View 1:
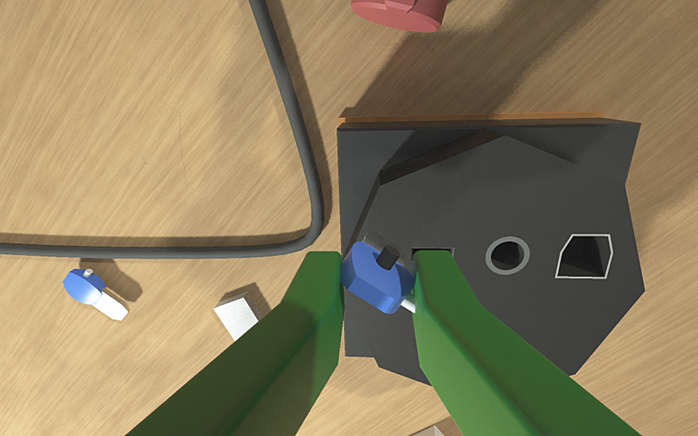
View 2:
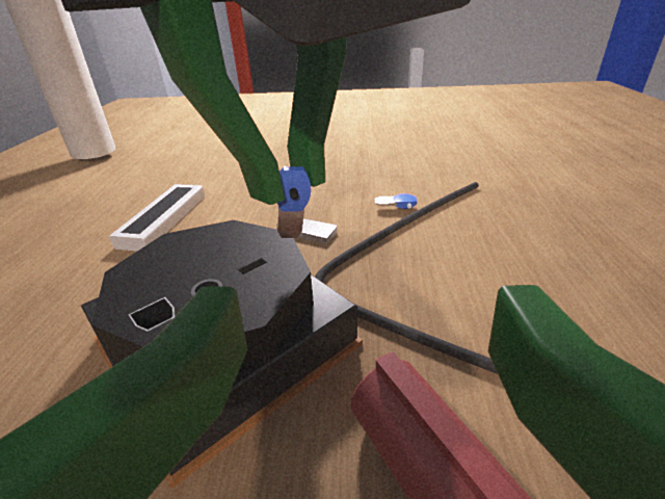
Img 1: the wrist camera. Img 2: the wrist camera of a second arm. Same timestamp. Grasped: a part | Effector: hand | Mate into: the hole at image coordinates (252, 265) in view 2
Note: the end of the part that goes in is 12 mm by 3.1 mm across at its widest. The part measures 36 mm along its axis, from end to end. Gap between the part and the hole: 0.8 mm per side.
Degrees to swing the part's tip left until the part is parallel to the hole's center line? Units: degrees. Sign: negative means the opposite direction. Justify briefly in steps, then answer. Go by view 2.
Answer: Tip at (289, 237)
30 mm back along its center line: (293, 181)
If it were straight, that would be at (282, 179)
The difference has a component of 10.4 px right
At about 2.26 px/mm, that's 10.4 / 2.26 = 4.6 mm
Its back end leans asin(4.6 / 30) = 9° that way, so its tip points left
So: -9

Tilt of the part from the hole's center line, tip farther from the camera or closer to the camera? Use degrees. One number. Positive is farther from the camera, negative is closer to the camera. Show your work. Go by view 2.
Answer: If it were straight, the part would be seen about 59° from end-on
It's seen about 56° from end-on
Its back end leans 59 - 56 = 3° closer to the camera, so its tip points farther from the camera
So: +3

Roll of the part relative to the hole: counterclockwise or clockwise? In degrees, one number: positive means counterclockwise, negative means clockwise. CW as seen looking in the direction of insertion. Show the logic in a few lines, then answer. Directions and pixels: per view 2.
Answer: Across its tip, its midline runs from (281, 237) to (297, 236)
Matched to the hole, that would run from (282, 239) to (295, 234)
So it's rolled about 30° clockwise
So: -30

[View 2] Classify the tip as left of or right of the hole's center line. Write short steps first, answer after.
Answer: Tip at (289, 237), hole at (252, 265)
Gap along the axis ≈ 14.8 mm
Pushed straight in, it lands at (292, 261)
Its miss has a component of 40.0 px right
Scale that way ≈ 2.0 px/mm
Offset = 40.0 / 2.0 = 20.0 mm
So: Right

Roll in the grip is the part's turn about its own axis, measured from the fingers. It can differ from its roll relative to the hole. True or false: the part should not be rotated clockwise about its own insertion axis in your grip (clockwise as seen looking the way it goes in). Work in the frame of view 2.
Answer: True

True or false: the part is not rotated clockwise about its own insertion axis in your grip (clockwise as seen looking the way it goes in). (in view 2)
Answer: False

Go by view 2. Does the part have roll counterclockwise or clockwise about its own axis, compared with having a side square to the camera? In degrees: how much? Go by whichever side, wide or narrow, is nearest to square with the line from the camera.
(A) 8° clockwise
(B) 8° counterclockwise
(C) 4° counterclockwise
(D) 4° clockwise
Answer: B
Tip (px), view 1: (385, 241)
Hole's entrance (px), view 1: (431, 255)
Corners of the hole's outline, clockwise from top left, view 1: (412, 248), (452, 249), (451, 261), (411, 261)
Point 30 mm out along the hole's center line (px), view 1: (448, 306)
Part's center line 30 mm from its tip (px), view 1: (374, 282)
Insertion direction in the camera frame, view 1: [0.07, -0.35, 0.93]
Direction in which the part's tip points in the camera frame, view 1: [0.18, -0.22, 0.96]
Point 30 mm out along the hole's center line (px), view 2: (242, 213)
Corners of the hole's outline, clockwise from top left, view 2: (238, 269), (261, 258), (266, 262), (243, 273)
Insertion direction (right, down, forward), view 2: [0.04, 0.83, 0.55]
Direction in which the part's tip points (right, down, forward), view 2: [-0.12, 0.81, 0.58]
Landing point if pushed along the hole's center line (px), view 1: (384, 223)
